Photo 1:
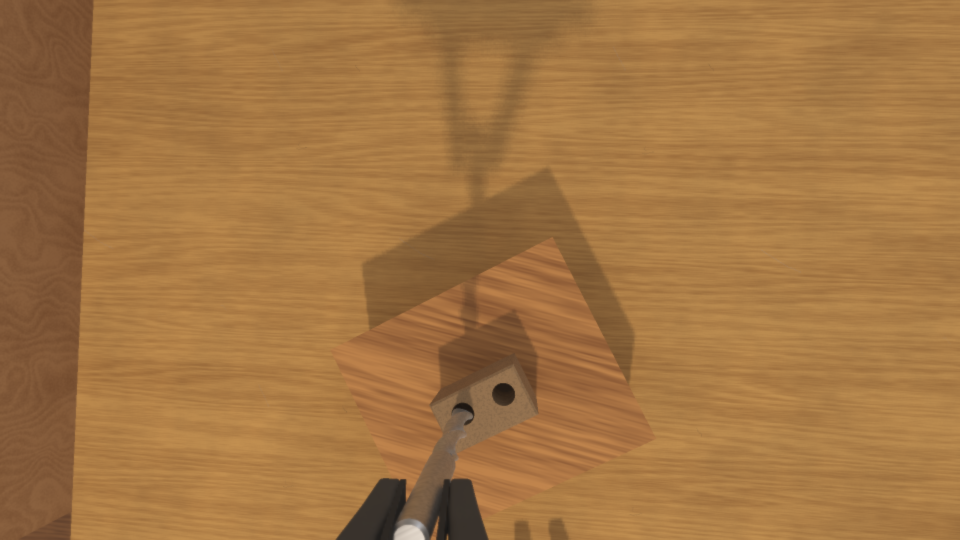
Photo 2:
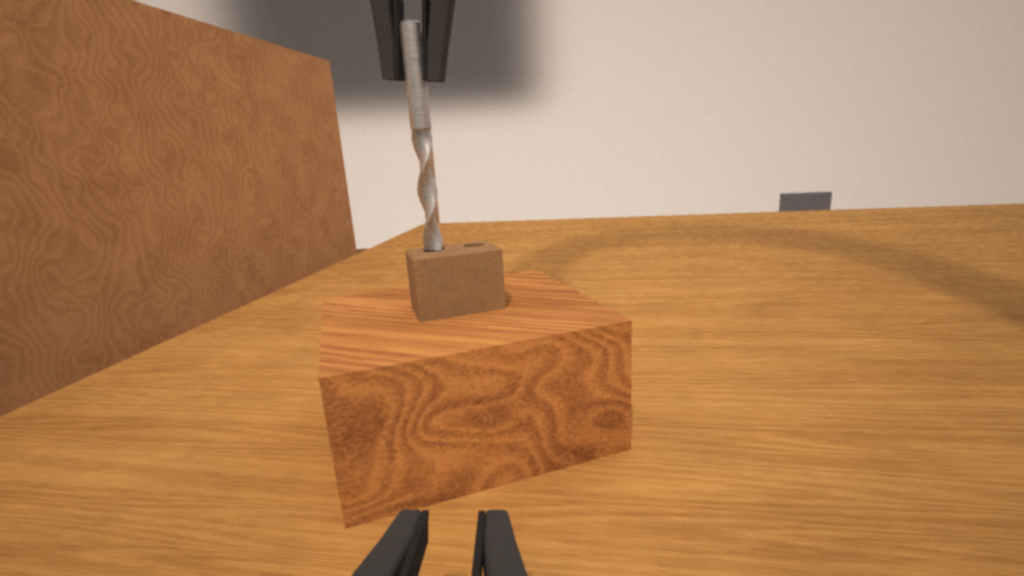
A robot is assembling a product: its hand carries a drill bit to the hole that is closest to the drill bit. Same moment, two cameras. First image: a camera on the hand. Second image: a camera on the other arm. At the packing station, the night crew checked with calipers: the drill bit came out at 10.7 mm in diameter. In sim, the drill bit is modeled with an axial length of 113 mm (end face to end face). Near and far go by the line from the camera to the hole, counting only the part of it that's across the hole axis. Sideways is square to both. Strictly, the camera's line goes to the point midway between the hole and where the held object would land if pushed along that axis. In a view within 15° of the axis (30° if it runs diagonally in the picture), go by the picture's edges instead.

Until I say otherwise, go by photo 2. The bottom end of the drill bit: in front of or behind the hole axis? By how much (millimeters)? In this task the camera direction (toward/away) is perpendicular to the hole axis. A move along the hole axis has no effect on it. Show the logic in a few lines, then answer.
Photo 2: leading end at (433, 249), hole at (433, 249)
Photo 1: leading end at (462, 414), hole at (462, 414)
Let g be the gap along the axis, d the offset away from photo 2's camera, and s the offset to the right in photo 2
s ≈ 0.0 mm
In photo 2 it looks 0.2 mm out along the axis: 0.98 g + 0.18 d = 0.2
In photo 1 it looks 0.0 mm out along the axis: 0.31 g - 0.73 d - 0.61 s = 0.0
Solving: g = 0.2 mm, d = 0.1 mm
=> Behind, 0.1 mm
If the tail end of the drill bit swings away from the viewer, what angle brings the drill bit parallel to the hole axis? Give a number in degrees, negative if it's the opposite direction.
0
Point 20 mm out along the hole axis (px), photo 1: (457, 426)
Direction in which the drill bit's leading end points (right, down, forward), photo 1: [0.09, 0.01, 1.00]
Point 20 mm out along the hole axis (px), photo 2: (429, 213)
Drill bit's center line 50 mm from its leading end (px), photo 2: (423, 155)
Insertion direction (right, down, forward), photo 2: [0.06, 0.96, 0.27]
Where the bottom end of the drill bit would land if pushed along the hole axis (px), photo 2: (433, 249)
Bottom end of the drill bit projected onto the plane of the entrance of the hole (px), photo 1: (462, 414)
